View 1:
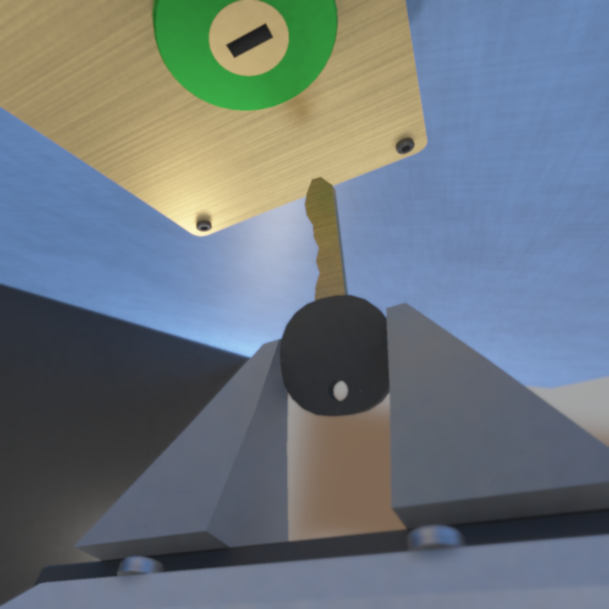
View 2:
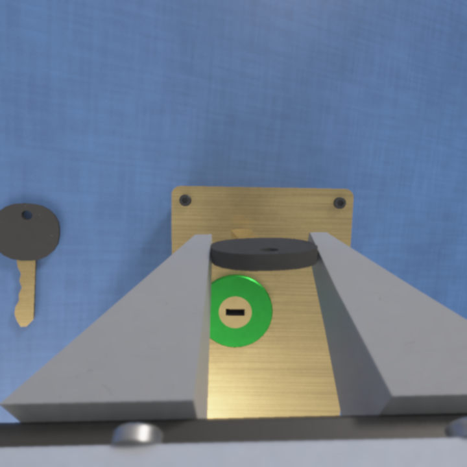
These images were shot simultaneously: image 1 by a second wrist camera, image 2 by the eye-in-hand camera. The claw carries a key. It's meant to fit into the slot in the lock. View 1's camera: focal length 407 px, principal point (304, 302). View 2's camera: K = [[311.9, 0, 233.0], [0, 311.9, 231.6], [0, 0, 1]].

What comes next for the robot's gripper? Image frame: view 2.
Tilt the key's tail end 6.1 deg to the left, pivoting on its tip. Twist it 2.0 deg clockwise, as seen from its tail end. Shift the key 1.6 mm to the left and 33.1 mm toward the bottom of the picture. Then slide it straight in.
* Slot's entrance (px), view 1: (249, 40)
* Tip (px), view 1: (318, 180)
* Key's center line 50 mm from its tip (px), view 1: (341, 398)
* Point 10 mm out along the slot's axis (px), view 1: (257, 86)
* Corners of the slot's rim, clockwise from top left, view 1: (225, 44), (265, 22), (273, 37), (234, 58)
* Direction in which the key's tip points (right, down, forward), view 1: [-0.08, -0.95, 0.29]
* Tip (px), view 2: (239, 232)
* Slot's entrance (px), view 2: (235, 312)
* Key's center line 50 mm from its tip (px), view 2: (270, 259)
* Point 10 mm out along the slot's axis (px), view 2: (235, 322)
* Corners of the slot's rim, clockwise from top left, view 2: (225, 308), (244, 309), (244, 315), (225, 315)
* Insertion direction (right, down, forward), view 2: [0.00, -0.12, 0.99]
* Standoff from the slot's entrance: 6.7 mm
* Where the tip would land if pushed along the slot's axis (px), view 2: (239, 230)
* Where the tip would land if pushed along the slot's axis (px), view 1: (312, 157)
